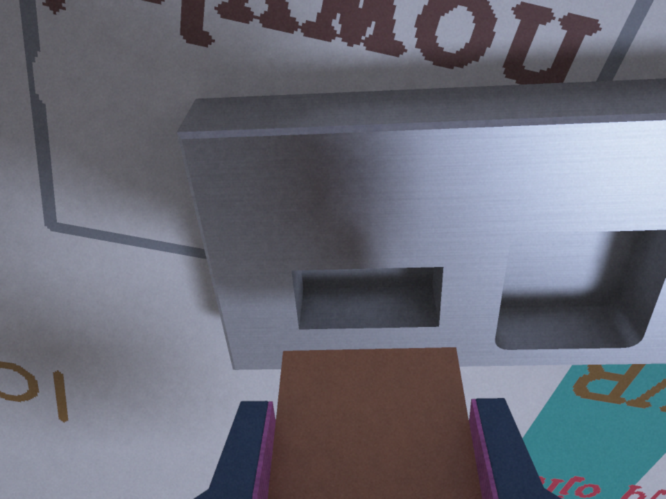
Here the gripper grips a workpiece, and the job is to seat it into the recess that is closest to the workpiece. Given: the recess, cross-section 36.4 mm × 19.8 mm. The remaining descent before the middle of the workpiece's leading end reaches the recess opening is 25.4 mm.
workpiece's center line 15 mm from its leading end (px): [371, 439]
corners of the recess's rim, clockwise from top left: [291, 270], [443, 266], [439, 326], [298, 329]
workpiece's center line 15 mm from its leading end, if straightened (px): [371, 434]
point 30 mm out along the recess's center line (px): [370, 395]
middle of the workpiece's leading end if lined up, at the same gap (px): [369, 378]
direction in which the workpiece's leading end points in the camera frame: [0.02, -0.68, 0.74]
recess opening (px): [367, 299]

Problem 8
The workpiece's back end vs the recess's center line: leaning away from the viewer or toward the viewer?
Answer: away
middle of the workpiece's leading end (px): [369, 374]

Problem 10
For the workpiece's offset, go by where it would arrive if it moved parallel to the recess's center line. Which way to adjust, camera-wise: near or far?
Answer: Far.
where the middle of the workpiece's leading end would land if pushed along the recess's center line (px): [367, 295]
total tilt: 6°
